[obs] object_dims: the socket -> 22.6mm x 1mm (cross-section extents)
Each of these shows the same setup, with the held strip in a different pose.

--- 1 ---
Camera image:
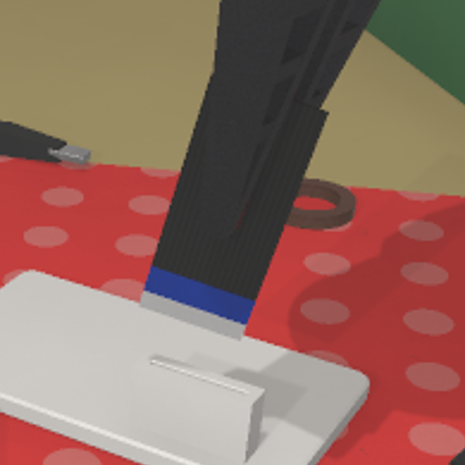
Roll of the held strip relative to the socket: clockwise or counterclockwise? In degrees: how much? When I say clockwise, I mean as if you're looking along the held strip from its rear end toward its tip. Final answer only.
17° counterclockwise

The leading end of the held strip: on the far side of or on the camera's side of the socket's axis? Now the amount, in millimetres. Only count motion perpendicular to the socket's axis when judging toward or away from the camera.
2 mm to the camera's side

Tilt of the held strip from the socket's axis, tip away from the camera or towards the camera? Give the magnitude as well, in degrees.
4° away

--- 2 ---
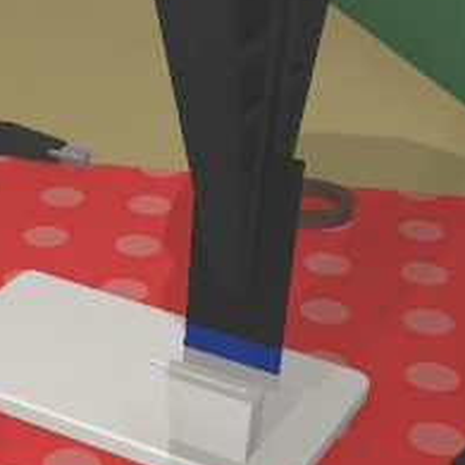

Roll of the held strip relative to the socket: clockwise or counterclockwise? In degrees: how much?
0°

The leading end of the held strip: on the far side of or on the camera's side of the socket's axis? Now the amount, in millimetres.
2 mm to the far side

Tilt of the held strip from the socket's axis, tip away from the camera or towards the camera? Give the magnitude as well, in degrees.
1° away

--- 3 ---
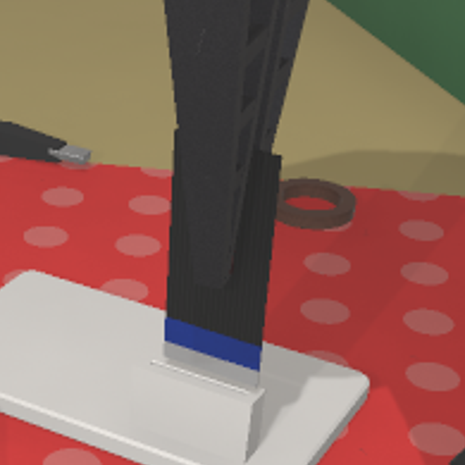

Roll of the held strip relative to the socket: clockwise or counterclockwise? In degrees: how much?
1° clockwise

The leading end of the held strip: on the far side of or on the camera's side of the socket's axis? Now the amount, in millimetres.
1 mm to the camera's side

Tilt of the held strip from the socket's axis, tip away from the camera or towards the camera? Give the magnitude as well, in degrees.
3° away

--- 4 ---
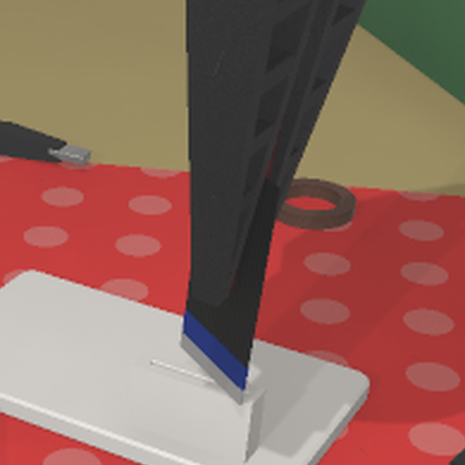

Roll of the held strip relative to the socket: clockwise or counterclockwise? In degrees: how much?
28° clockwise

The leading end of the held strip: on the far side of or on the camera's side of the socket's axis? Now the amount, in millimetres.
1 mm to the camera's side

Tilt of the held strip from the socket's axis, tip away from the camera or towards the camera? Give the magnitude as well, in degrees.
7° away

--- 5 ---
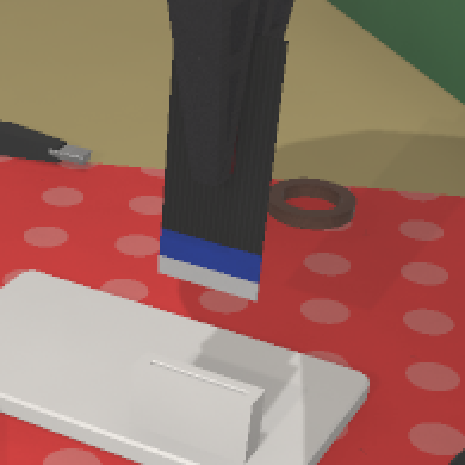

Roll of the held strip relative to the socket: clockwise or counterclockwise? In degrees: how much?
0°

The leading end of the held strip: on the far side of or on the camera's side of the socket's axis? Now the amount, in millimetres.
0 mm

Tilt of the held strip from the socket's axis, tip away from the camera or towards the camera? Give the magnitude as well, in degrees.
0°

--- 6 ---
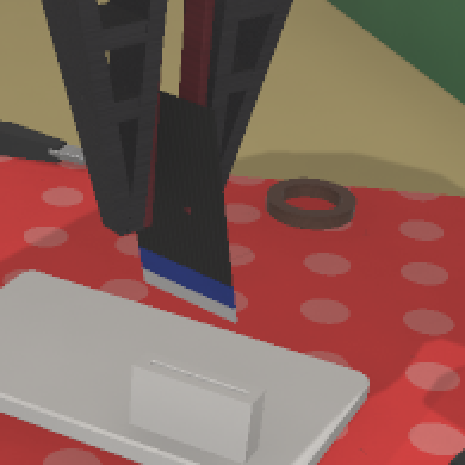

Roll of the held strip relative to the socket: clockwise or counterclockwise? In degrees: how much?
9° clockwise

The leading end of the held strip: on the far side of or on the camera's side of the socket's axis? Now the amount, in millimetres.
7 mm to the camera's side

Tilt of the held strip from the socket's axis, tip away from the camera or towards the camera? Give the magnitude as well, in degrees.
19° away

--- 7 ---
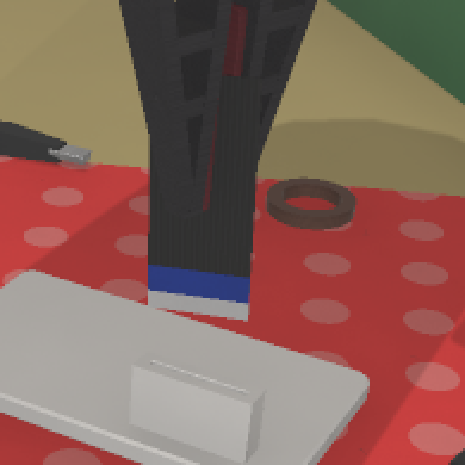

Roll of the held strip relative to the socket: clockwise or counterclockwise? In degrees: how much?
12° counterclockwise

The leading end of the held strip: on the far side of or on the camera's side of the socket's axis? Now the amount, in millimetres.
10 mm to the far side

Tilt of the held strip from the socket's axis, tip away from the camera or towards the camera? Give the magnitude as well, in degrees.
1° towards
